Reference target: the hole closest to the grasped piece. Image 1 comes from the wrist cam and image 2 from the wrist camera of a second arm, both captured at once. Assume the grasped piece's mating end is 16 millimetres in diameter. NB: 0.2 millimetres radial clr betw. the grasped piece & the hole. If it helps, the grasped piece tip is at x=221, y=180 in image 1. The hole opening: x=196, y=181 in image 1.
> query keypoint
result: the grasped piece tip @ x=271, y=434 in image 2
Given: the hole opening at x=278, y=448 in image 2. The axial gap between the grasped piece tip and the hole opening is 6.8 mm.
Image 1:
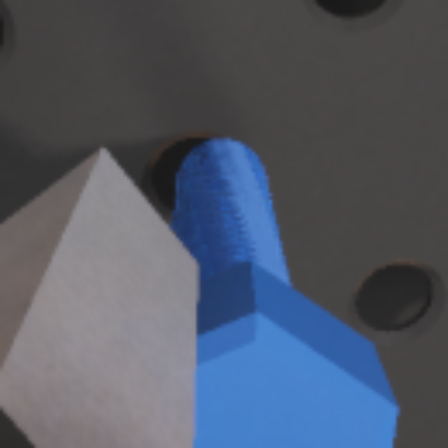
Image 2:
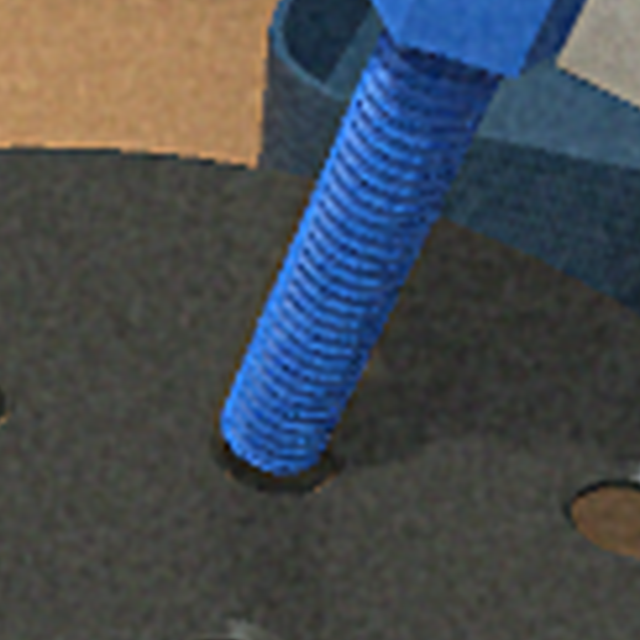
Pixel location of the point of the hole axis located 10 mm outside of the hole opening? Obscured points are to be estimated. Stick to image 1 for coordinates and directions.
x=204, y=207

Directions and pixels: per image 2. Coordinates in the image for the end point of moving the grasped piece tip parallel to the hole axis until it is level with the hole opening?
x=268, y=468

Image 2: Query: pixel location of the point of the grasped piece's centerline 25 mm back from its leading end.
x=322, y=320

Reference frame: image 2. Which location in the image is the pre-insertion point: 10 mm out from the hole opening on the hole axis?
x=283, y=398

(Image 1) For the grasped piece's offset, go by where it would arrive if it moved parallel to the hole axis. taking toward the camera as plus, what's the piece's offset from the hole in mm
+2.4 mm

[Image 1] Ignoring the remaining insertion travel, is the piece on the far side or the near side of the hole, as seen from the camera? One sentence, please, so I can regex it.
It is on the near side.

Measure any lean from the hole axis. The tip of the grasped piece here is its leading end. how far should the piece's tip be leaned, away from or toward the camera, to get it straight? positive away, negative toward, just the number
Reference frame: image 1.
-13.3°

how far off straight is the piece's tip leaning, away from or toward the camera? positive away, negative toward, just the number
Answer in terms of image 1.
+13.3°

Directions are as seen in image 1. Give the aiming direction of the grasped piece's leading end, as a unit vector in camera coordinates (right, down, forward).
[0.00, -0.21, 0.98]

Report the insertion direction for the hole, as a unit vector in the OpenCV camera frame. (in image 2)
[0.07, 0.79, 0.61]

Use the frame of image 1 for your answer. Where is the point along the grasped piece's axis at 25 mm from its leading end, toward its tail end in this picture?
x=223, y=222

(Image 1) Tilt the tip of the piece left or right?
Left

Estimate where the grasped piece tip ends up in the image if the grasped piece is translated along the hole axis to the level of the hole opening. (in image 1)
x=215, y=163
